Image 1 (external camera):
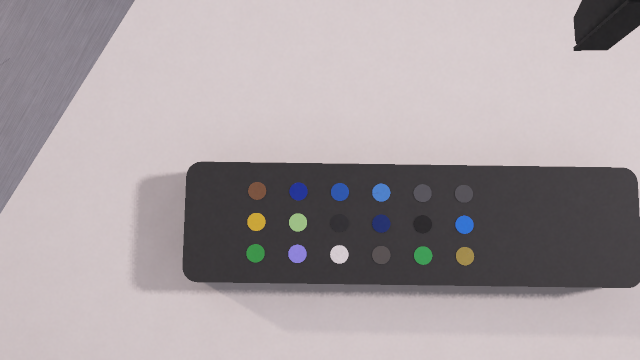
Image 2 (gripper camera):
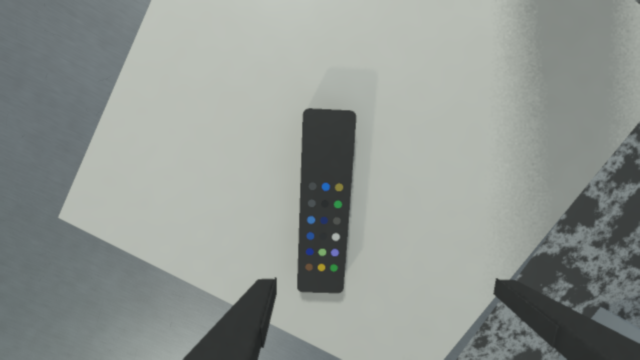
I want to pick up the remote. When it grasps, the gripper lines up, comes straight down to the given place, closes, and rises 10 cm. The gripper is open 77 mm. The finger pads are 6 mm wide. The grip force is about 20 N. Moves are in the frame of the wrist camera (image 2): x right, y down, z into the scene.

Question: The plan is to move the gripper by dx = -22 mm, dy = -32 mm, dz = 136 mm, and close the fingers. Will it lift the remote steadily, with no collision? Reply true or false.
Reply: true

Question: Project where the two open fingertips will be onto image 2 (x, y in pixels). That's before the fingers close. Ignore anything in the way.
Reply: (279, 185) and (363, 186)
